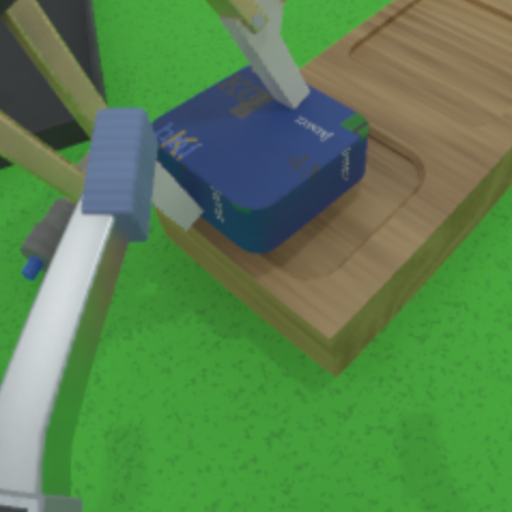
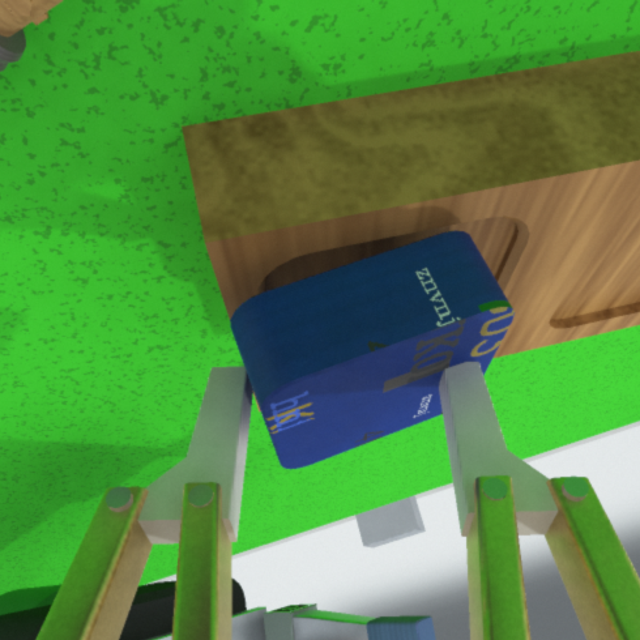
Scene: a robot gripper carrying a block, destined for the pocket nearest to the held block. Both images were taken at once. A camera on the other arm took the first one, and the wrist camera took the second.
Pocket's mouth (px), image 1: (307,178)
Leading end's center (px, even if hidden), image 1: (260,172)
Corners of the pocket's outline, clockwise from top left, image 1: (184,187), (304,92), (432,168), (311,287)
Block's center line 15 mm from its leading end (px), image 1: (258,139)
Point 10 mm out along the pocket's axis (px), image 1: (304,159)
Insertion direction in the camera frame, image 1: [0.03, 0.68, 0.73]
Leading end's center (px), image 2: (352,327)
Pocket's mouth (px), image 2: (389,313)
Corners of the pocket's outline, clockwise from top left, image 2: (260,268), (533,214), (473,343), (283,385)
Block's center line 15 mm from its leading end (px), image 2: (376,379)
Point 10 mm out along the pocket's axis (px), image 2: (399,346)
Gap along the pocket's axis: 6.9 mm
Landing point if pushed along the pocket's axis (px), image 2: (345,303)
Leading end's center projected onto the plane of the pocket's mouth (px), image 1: (263,185)
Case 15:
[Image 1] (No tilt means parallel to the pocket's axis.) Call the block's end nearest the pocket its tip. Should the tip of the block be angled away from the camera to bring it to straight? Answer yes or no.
yes
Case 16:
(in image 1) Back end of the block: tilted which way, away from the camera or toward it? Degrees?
Away from the camera, 5°
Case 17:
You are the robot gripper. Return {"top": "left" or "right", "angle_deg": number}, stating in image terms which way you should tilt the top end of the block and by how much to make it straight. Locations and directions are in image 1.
{"top": "left", "angle_deg": 6}
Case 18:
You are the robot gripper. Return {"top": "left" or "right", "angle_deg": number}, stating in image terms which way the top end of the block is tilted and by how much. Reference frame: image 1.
{"top": "right", "angle_deg": 6}
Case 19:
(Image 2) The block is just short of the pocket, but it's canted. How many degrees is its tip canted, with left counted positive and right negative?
+7°
